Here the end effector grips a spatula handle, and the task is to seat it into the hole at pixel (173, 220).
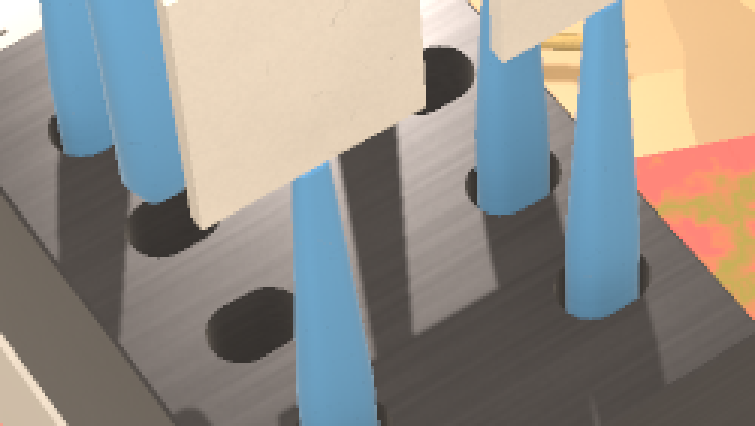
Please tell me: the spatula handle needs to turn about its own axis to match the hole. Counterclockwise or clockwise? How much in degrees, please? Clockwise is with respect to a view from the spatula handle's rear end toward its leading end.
counterclockwise, 1°
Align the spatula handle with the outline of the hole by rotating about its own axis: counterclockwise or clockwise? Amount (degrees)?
counterclockwise, 1°
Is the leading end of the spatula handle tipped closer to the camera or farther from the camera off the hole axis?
closer
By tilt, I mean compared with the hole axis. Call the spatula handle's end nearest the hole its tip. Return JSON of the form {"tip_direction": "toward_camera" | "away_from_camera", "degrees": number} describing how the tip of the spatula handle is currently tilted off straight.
{"tip_direction": "toward_camera", "degrees": 4}
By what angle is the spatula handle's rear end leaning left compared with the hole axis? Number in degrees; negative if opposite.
0
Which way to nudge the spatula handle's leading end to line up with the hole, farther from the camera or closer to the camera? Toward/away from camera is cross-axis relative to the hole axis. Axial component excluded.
farther
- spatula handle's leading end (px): (163, 187)
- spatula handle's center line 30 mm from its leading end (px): (133, 25)
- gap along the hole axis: 21 mm
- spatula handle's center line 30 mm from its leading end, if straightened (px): (136, 37)
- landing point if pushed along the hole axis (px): (179, 280)
